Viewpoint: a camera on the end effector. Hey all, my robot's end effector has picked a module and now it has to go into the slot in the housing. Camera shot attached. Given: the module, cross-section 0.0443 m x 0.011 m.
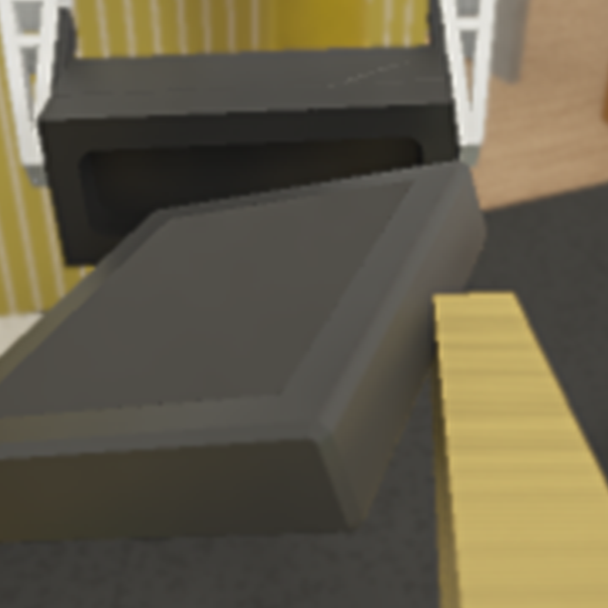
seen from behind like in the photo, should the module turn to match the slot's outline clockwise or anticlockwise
clockwise
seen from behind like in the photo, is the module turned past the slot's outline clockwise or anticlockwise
anticlockwise
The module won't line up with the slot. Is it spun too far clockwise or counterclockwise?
It's spun 15.3° too far counterclockwise.
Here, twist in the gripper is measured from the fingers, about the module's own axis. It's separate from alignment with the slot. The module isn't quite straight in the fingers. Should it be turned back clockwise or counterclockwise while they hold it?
It should be turned back clockwise, 15.7 degrees.
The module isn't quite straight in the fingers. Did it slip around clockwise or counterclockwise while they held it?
It slipped around counterclockwise, 15.7 degrees.
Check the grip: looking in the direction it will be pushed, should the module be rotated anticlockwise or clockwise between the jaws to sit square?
It should be rotated clockwise between the jaws.
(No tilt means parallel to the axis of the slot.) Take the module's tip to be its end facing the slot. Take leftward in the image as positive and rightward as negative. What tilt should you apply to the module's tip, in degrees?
20.5°
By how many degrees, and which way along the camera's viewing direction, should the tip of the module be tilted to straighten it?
1.6° away from the camera
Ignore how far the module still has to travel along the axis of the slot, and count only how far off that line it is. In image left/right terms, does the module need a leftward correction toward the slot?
Yes
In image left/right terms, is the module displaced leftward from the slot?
No
